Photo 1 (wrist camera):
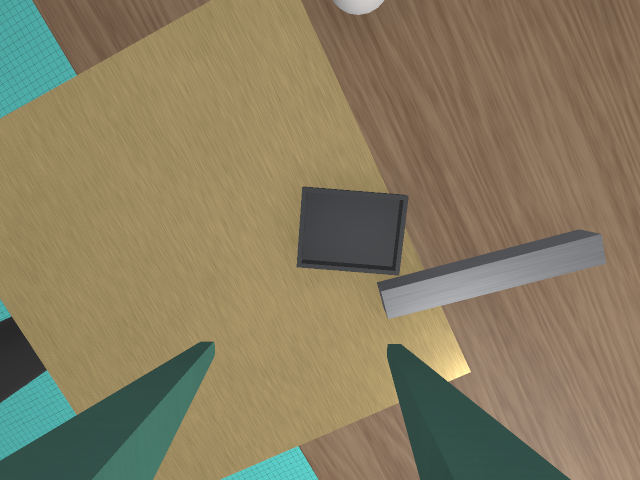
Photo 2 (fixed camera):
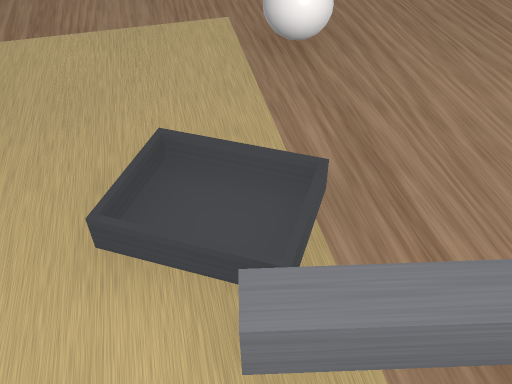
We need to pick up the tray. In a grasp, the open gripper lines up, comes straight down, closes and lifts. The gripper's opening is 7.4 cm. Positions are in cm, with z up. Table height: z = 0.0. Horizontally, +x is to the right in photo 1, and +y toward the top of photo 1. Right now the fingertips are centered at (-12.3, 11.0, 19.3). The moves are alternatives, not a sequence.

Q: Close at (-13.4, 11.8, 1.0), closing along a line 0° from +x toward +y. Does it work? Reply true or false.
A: true

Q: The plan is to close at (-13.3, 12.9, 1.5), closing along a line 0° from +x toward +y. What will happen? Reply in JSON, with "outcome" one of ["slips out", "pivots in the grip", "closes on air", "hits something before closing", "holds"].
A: {"outcome": "holds"}

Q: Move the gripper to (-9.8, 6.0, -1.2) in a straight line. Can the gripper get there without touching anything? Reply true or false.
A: false

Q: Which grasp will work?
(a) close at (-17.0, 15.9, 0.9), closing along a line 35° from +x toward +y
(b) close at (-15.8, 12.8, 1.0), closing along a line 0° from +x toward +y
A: (b)

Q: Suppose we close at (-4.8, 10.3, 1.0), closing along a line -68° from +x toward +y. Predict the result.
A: A finger hits the solid steel bar on the way in.

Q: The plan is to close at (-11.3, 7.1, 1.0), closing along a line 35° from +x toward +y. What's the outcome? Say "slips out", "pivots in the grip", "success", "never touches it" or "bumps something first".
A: bumps something first
